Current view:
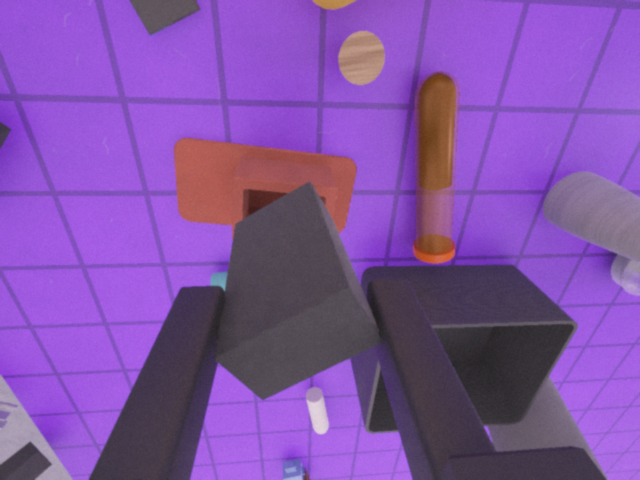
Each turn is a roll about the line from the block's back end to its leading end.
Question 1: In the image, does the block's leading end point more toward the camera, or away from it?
Away
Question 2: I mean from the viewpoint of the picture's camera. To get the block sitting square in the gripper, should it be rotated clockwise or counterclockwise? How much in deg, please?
Clockwise, 29°
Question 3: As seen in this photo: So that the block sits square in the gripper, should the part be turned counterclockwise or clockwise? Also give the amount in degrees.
Clockwise, 29°
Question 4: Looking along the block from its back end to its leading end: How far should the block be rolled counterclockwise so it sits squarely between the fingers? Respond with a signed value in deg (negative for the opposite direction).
-29
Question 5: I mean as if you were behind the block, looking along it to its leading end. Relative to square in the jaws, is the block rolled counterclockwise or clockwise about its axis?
Counterclockwise
